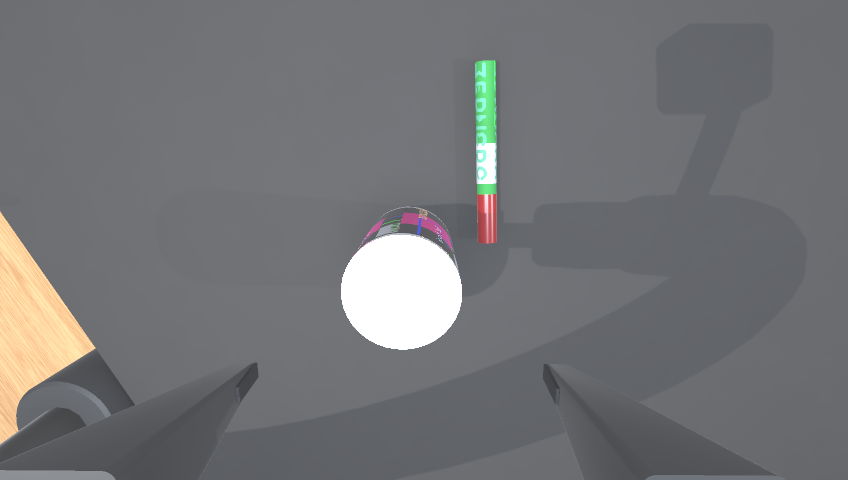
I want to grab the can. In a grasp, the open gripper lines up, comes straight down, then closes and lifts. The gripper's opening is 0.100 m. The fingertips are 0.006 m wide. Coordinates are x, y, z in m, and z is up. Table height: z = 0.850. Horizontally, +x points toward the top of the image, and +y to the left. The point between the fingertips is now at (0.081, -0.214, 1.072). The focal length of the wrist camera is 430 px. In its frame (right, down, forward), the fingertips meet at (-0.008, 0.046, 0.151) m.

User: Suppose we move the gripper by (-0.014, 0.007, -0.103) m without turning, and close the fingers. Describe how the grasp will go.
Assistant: The fingers miss it, and close on air.

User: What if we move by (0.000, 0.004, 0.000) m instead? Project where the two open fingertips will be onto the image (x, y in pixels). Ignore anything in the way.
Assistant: (247, 369) and (531, 370)

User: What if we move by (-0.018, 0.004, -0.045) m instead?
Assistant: (290, 354) and (506, 355)

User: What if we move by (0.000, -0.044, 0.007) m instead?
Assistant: (382, 380) and (681, 382)

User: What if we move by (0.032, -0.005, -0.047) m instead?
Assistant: (304, 248) and (531, 248)

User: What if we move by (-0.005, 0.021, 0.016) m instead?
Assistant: (174, 408) and (488, 410)
